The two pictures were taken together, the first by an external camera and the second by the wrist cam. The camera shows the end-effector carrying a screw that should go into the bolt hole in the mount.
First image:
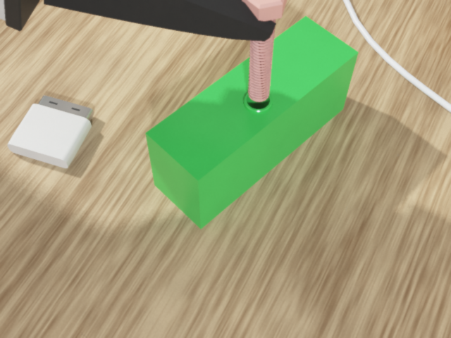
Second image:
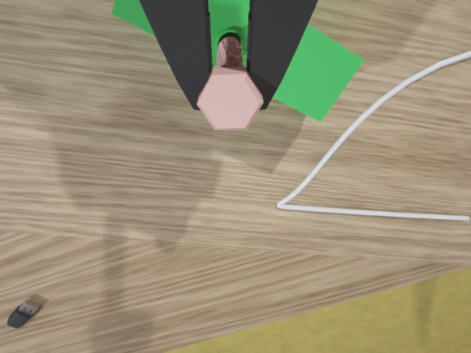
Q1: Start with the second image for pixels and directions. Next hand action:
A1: Tilt the screw's back end 4° right, pivoting on its tip. Move the screw 0.8 mm right. Then slide it straight in.
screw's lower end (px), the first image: (258, 93)
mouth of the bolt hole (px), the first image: (258, 99)
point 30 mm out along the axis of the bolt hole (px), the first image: (261, 55)
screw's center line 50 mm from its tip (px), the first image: (263, 18)
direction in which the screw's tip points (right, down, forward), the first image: [0.01, 0.48, 0.88]
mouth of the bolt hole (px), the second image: (230, 45)
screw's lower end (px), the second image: (229, 48)
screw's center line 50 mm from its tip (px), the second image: (230, 86)
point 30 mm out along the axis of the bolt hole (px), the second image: (236, 63)
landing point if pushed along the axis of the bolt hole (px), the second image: (228, 45)
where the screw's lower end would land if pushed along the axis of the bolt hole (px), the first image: (258, 101)
